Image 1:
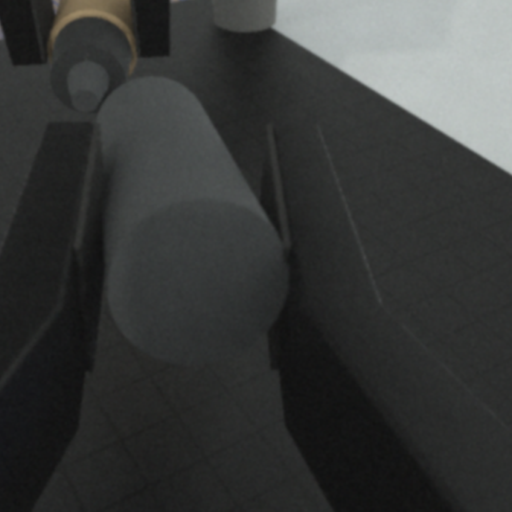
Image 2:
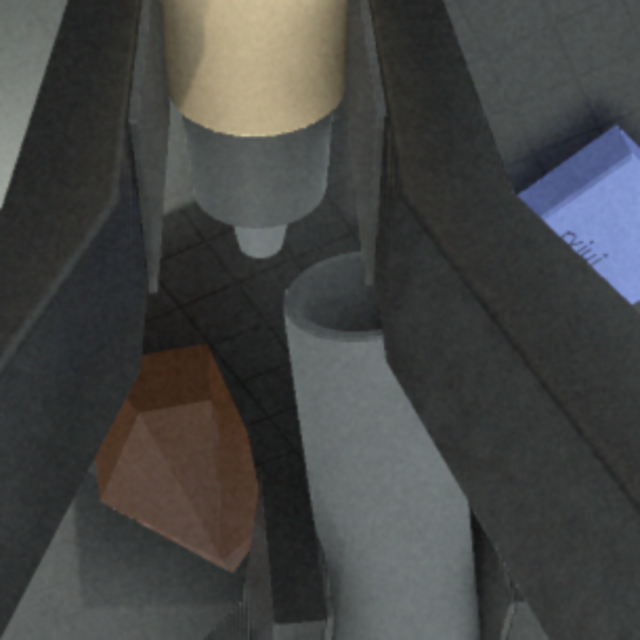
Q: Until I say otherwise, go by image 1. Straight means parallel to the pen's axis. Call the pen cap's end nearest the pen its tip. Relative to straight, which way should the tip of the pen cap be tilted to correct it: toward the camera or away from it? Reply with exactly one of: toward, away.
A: toward

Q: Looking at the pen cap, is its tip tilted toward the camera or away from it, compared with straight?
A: away

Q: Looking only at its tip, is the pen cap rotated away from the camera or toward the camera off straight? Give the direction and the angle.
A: Away from the camera, 14°

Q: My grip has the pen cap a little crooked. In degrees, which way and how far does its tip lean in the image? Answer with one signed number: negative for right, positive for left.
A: 4°

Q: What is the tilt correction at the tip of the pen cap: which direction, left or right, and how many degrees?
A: Right, 4°

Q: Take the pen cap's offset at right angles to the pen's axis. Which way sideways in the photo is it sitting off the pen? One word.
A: right

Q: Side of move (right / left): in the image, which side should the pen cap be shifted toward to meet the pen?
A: Left
